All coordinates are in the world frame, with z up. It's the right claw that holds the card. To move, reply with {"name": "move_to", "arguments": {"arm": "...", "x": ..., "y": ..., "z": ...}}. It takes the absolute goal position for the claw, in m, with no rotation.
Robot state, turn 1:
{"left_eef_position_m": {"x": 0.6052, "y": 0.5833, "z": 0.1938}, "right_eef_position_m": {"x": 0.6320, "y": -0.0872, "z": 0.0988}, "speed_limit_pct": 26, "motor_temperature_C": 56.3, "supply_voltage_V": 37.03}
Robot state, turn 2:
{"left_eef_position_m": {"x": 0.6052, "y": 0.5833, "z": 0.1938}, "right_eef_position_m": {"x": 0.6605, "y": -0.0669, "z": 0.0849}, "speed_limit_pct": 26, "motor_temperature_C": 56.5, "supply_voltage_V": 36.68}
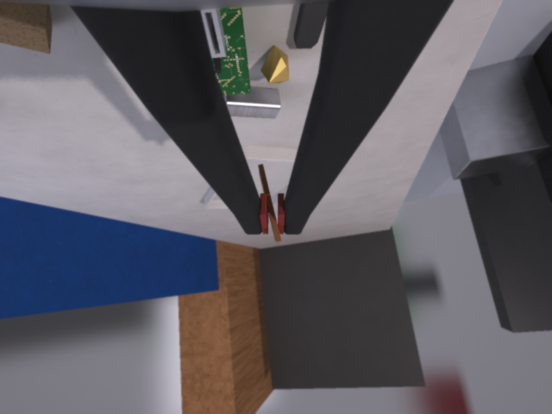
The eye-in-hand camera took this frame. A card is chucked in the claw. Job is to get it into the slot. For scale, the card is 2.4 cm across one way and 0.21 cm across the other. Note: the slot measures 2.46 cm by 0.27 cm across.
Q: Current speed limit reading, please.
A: 26%

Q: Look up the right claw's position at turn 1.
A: {"x": 0.6320, "y": -0.0872, "z": 0.0988}
